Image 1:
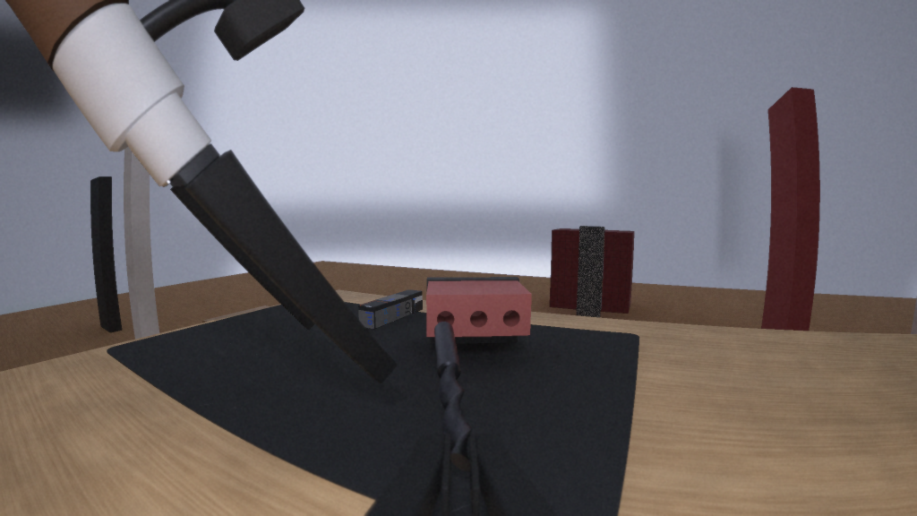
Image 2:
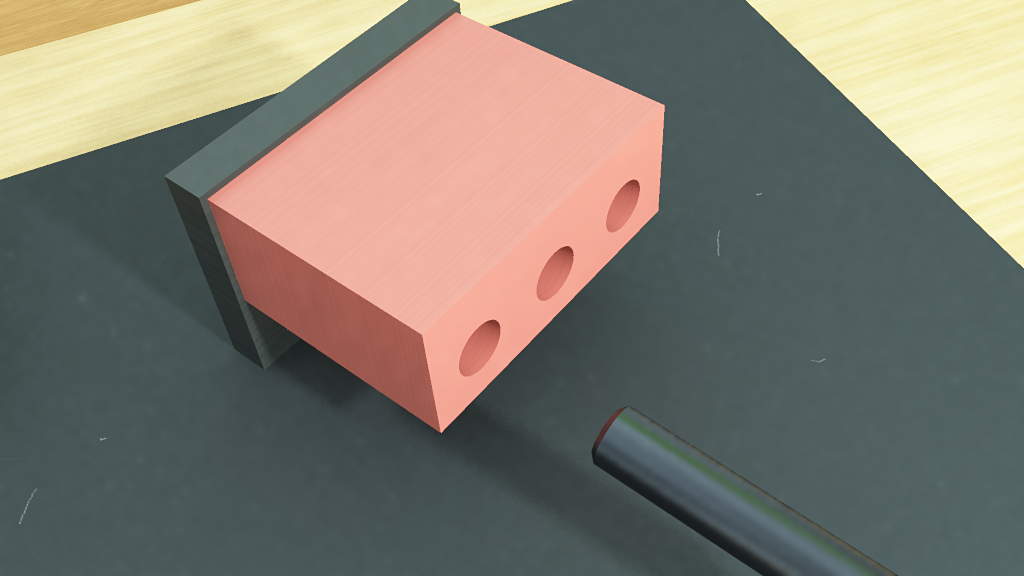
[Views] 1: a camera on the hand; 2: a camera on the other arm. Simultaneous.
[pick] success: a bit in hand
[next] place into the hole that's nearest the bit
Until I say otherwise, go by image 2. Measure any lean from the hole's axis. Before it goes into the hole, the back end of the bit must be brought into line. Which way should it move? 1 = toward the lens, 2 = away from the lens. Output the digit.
1
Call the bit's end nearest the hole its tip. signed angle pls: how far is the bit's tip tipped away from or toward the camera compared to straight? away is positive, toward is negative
-7°
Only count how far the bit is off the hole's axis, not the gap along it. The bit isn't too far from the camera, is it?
No, it isn't.
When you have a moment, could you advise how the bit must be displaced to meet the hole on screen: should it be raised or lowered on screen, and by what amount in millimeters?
Raised, 1 mm
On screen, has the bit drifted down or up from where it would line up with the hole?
Down
